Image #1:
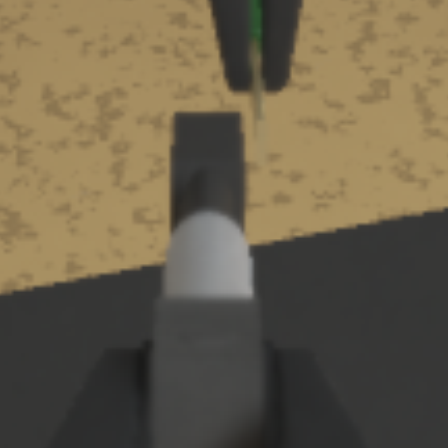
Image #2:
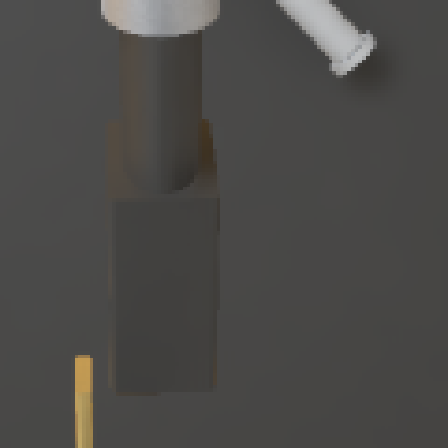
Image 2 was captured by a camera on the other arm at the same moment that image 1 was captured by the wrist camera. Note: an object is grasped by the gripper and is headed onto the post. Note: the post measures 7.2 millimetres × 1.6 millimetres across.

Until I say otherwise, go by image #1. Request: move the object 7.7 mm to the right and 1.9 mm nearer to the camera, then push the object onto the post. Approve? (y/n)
No. Swing the object's tail end 7° further from the camera, pivoting on its leading end. Then make that move, and push it straight on.
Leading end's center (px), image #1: (207, 162)
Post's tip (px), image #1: (261, 143)
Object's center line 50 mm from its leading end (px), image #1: (207, 314)
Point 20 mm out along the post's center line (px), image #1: (266, 210)
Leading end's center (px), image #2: (160, 347)
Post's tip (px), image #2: (82, 374)
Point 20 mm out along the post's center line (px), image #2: (76, 182)
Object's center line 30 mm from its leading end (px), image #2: (160, 64)
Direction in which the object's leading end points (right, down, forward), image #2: [0.03, 0.85, 0.52]
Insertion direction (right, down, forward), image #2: [0.03, 0.91, 0.41]
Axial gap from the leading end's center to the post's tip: 1.6 mm
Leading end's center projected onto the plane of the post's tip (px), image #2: (160, 361)
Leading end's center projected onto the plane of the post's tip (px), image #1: (207, 157)
